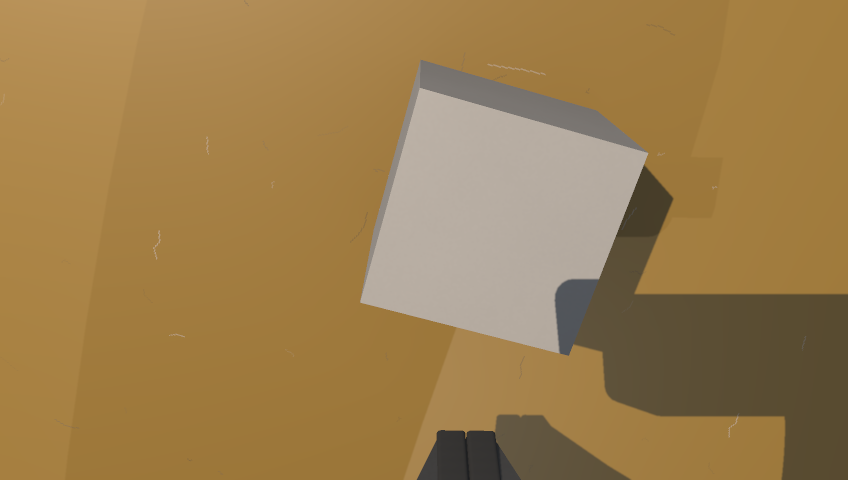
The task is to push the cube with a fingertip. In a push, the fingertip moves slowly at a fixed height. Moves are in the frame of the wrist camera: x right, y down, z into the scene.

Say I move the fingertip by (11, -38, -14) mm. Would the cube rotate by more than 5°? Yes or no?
Yes

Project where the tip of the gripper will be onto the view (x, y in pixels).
(529, 257)
